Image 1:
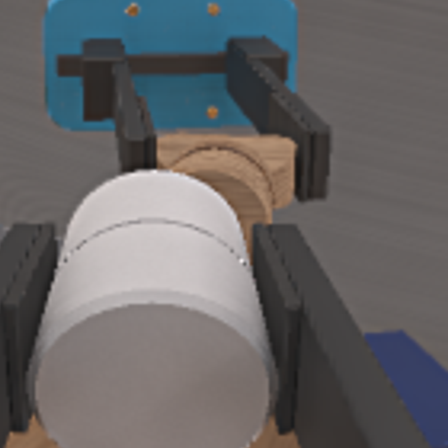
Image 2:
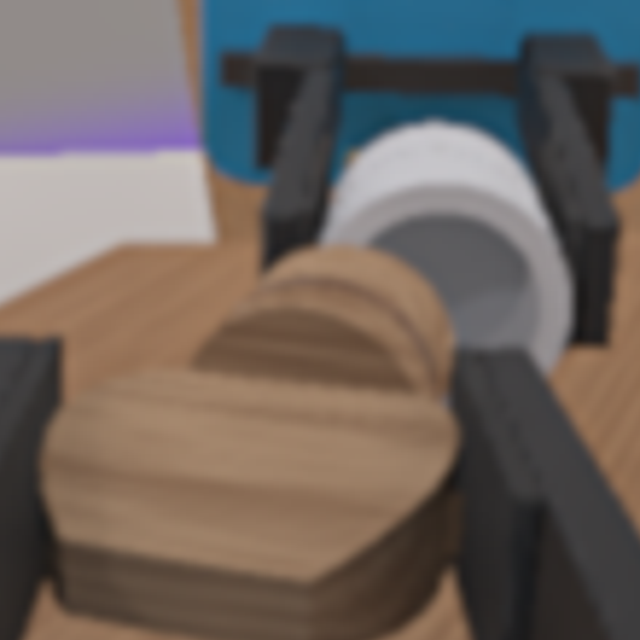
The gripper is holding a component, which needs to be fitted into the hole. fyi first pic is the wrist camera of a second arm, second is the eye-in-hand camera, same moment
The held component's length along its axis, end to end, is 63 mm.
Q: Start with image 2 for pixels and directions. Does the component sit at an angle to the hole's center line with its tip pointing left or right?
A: right
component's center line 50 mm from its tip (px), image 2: [229, 530]
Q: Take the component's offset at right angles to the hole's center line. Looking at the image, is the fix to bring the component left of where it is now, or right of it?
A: The fix is to bring it right.
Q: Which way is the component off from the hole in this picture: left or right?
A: left
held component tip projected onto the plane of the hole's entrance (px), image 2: [353, 311]
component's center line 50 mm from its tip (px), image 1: [226, 160]
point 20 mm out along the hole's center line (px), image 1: [155, 213]
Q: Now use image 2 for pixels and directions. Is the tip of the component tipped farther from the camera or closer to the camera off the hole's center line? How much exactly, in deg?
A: closer, 2.2°
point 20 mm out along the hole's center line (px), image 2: [442, 359]
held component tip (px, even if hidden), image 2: [348, 344]
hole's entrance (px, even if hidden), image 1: [154, 253]
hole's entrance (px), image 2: [439, 310]
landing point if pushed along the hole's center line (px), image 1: [213, 255]
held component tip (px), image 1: [208, 227]
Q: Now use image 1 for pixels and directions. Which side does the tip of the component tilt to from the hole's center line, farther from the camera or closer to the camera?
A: closer
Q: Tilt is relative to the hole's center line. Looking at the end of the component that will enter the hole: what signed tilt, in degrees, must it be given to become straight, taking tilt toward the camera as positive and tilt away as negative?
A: -2.9°
